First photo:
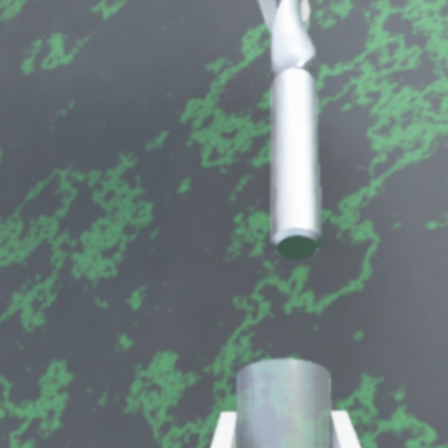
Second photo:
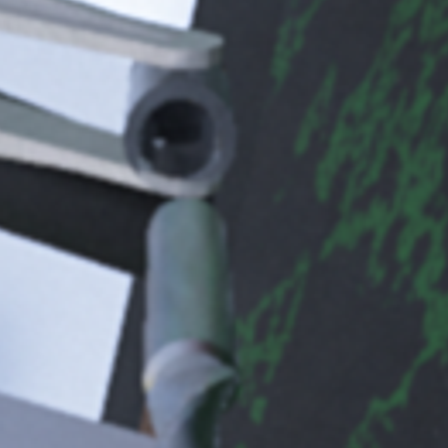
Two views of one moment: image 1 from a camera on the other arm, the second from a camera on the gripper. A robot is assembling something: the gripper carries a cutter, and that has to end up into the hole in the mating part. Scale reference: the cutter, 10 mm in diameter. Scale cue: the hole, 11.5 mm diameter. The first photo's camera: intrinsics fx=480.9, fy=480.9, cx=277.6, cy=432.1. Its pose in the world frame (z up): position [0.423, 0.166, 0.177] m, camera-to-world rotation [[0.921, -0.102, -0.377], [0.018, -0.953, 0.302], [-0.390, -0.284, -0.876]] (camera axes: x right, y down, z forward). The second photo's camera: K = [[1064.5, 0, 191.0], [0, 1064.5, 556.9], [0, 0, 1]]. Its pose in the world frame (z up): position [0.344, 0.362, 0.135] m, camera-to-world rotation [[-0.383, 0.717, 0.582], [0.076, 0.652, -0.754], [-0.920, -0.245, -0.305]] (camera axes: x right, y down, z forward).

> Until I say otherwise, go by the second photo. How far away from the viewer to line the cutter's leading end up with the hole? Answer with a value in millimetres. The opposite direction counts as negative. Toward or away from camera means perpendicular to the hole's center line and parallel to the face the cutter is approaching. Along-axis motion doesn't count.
-2.9
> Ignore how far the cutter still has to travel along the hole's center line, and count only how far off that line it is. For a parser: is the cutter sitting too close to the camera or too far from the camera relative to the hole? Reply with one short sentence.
It is too far from the camera.
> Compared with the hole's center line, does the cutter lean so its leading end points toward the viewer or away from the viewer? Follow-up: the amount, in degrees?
0.0 degrees
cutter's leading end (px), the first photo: [296, 247]
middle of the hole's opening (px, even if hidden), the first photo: [283, 377]
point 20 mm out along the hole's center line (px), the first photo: [282, 279]
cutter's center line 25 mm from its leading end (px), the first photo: [294, 143]
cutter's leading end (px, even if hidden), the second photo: [187, 232]
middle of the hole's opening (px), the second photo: [179, 140]
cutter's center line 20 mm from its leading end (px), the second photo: [189, 301]
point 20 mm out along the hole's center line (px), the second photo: [180, 190]
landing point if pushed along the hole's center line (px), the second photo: [184, 159]
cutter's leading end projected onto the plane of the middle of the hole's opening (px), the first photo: [299, 378]
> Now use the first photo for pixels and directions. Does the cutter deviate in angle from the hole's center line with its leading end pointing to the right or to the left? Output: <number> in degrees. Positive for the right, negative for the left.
0.0
